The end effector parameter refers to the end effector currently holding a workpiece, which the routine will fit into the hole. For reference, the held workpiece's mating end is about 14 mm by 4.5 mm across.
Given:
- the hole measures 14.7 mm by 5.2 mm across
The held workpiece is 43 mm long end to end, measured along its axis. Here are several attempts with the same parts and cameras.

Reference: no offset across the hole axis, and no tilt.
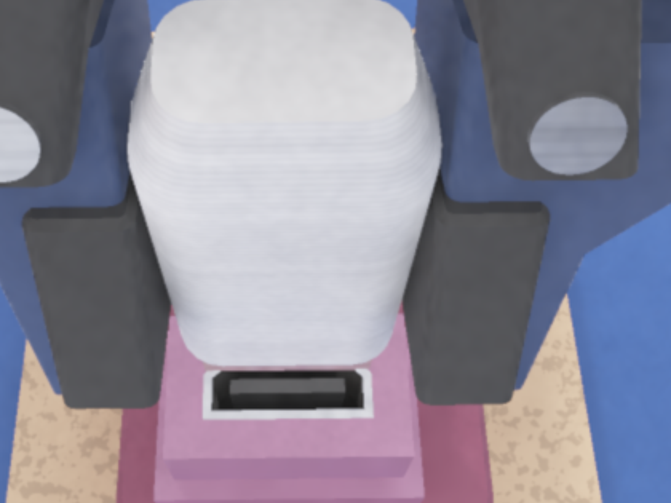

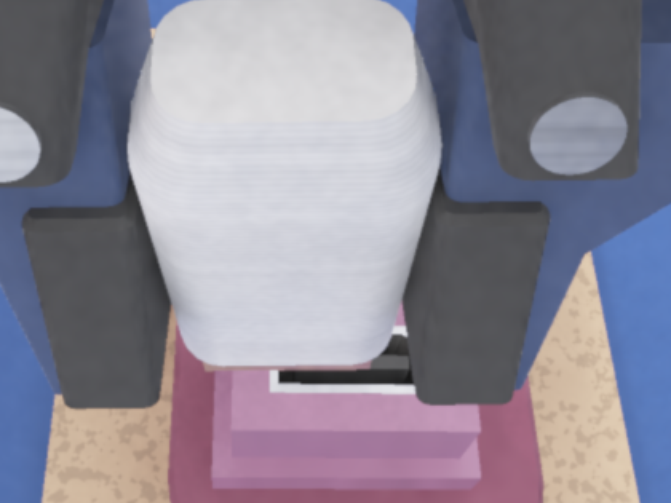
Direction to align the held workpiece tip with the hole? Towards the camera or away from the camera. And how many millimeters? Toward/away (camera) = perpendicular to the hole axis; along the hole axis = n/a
away, 4.2 mm
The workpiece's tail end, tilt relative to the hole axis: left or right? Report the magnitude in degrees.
left, 2 degrees
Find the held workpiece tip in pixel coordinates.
(286, 345)
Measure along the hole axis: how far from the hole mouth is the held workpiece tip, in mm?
10.7 mm

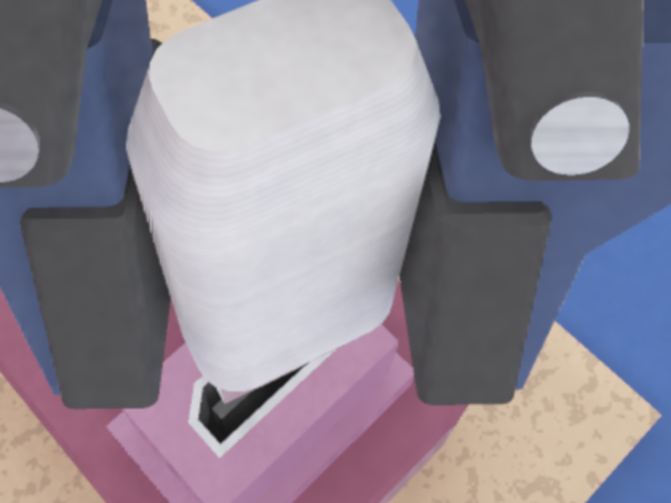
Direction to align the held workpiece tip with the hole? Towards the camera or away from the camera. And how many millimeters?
away, 0.7 mm
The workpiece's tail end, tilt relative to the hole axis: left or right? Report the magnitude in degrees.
0 degrees
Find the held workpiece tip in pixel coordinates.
(287, 345)
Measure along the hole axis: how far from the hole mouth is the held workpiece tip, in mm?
9.4 mm

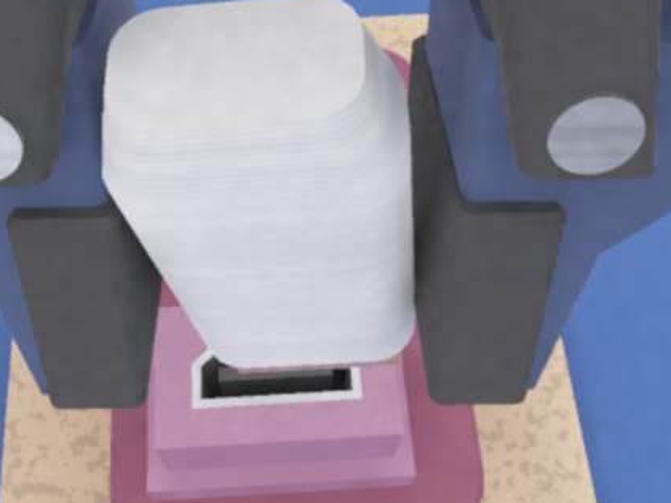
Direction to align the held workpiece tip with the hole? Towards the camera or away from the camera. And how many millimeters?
away, 1.3 mm
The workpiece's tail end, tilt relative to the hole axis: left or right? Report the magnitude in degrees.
left, 7 degrees
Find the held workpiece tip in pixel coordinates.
(319, 344)
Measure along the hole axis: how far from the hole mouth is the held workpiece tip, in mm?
11.5 mm
